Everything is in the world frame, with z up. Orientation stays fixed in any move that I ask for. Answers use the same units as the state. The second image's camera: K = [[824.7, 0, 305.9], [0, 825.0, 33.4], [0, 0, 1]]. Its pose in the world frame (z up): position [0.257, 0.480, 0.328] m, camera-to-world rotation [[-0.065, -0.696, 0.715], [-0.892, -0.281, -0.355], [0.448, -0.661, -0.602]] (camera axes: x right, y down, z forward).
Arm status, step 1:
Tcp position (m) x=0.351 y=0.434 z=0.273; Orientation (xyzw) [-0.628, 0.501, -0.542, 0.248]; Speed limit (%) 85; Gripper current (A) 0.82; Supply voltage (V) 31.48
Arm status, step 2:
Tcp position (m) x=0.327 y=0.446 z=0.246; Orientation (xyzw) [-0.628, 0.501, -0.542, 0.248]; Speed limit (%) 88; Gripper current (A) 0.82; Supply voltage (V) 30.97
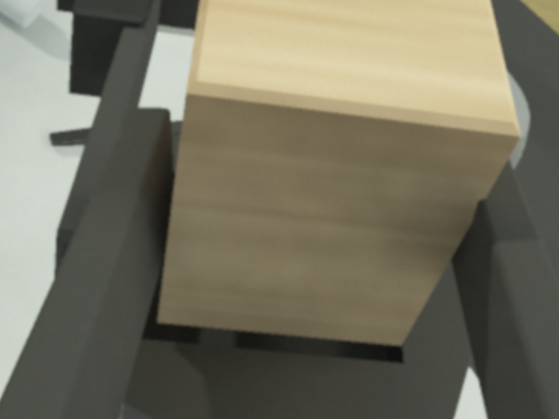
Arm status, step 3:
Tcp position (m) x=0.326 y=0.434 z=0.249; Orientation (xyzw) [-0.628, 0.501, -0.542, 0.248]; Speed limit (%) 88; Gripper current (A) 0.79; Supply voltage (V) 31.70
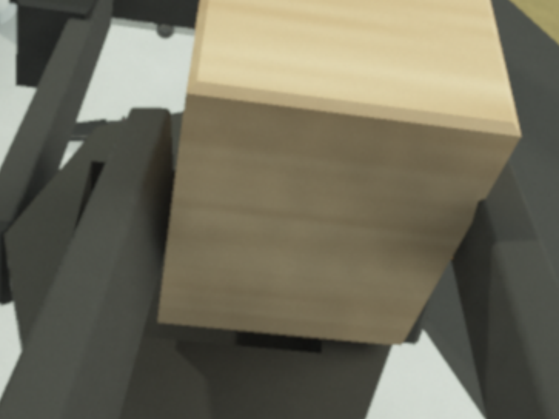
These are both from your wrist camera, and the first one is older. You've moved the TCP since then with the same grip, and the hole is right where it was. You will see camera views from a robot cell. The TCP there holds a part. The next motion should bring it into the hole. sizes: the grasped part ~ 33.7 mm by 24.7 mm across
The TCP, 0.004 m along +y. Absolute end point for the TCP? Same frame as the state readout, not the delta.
x=0.326 y=0.438 z=0.249
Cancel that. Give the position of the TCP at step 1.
x=0.351 y=0.434 z=0.273
